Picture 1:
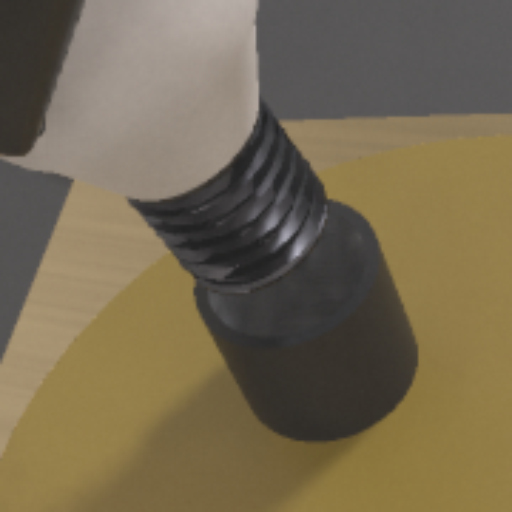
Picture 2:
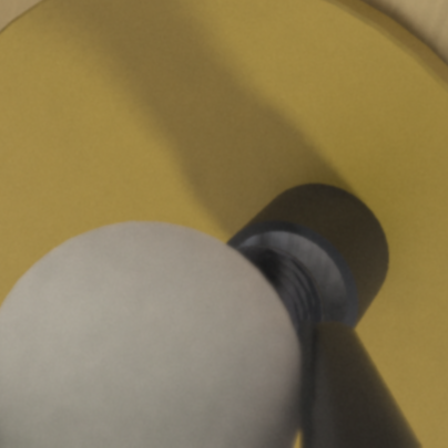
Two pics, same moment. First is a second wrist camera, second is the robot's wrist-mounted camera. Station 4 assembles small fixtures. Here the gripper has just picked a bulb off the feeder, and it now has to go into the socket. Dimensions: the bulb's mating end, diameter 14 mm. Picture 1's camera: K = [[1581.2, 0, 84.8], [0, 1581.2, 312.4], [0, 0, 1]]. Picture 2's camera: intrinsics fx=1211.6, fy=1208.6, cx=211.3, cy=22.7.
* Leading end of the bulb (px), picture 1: (258, 232)
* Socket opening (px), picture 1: (284, 270)
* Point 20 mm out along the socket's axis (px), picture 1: (213, 116)
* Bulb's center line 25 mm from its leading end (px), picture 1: (110, 38)
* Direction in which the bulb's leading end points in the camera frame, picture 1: [0.52, 0.55, 0.66]
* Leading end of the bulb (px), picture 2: (264, 307)
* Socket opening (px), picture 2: (283, 294)
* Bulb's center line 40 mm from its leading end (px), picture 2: (88, 419)
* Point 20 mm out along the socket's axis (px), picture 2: (219, 369)
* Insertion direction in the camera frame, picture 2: [0.36, -0.15, 0.92]
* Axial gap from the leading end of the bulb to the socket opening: 5.8 mm
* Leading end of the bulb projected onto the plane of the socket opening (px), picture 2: (281, 288)
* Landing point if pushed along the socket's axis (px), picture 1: (277, 273)
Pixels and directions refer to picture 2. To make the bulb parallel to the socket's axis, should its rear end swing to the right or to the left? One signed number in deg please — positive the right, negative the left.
1
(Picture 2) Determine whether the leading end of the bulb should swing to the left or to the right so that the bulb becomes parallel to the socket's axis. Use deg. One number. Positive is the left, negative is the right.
1
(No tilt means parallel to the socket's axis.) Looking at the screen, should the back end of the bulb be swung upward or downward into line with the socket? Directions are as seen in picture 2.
downward
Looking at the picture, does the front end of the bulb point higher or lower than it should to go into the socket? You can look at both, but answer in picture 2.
lower
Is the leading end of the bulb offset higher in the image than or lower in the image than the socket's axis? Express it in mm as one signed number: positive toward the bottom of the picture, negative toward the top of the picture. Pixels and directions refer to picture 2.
-0.7
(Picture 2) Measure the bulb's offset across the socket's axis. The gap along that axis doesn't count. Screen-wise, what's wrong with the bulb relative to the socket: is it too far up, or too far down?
It's too far up on the screen.
